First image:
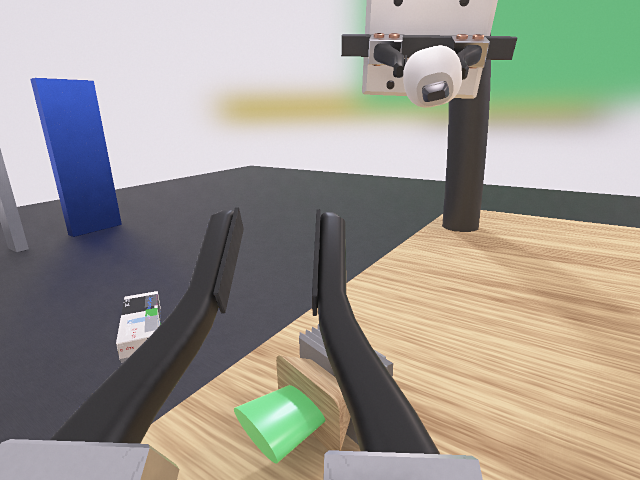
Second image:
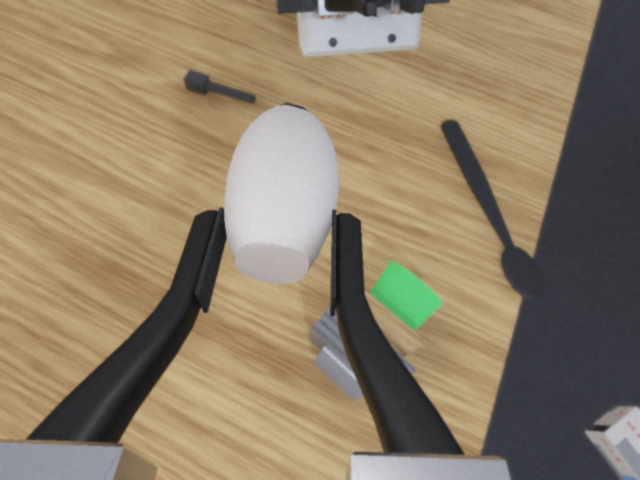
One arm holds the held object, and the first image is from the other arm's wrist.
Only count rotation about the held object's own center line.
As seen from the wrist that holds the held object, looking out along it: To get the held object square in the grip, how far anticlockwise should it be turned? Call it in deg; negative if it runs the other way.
16
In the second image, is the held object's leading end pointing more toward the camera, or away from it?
Away
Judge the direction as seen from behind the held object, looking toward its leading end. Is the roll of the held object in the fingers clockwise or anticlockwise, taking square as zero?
Clockwise
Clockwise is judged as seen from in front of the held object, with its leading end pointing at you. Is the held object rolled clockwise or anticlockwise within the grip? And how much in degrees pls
Anticlockwise, 16°
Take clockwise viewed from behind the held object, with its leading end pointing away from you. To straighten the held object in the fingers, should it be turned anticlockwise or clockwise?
Anticlockwise
